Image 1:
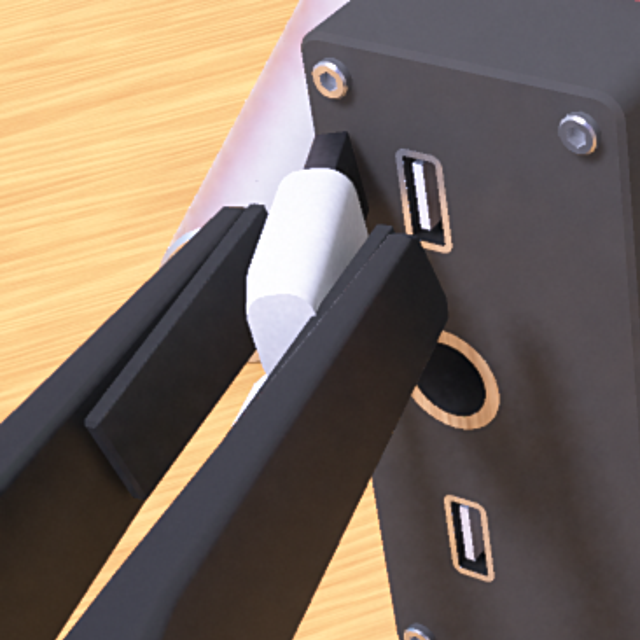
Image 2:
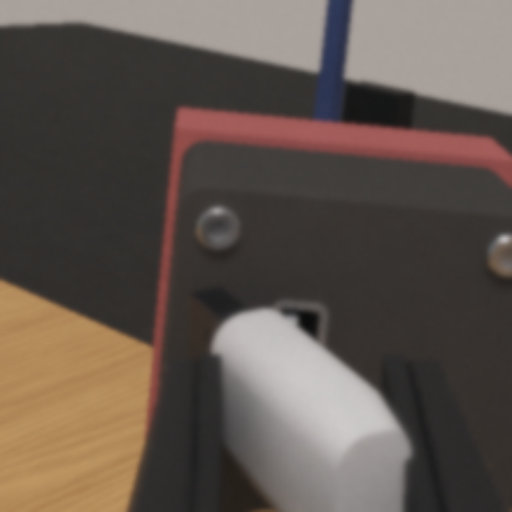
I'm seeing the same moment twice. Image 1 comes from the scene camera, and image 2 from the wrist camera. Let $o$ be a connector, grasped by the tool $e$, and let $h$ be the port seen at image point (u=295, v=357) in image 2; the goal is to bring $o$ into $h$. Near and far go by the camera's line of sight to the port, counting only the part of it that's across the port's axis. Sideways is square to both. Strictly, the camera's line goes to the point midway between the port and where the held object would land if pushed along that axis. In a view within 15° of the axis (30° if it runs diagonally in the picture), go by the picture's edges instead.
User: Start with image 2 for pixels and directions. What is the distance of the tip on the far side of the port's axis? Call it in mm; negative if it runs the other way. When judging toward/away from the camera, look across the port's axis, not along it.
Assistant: -4.4
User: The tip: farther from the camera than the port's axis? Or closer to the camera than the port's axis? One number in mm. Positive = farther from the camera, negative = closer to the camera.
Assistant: -4.4
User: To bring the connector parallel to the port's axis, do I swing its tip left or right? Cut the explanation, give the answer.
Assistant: right
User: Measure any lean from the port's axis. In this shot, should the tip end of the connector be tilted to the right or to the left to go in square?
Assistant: It should be tilted to the right.
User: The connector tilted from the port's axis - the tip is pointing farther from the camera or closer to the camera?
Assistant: closer
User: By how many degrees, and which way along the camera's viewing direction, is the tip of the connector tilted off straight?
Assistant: 5° toward the camera
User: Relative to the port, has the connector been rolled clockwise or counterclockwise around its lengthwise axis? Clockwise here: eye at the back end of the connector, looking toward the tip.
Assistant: counterclockwise
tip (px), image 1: (342, 172)
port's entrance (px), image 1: (424, 201)
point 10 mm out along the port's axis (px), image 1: (380, 240)
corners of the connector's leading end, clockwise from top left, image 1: (314, 134), (348, 129), (370, 210), (336, 213)
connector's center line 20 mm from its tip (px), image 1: (315, 258)
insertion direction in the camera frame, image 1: [0.50, -0.55, 0.66]
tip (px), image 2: (205, 335)
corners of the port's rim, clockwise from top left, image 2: (280, 307), (320, 310), (309, 407), (269, 404)
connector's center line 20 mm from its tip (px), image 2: (282, 411)
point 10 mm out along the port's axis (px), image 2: (301, 394)
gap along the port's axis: 1.2 mm
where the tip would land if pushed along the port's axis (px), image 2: (205, 331)
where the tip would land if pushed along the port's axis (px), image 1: (347, 167)
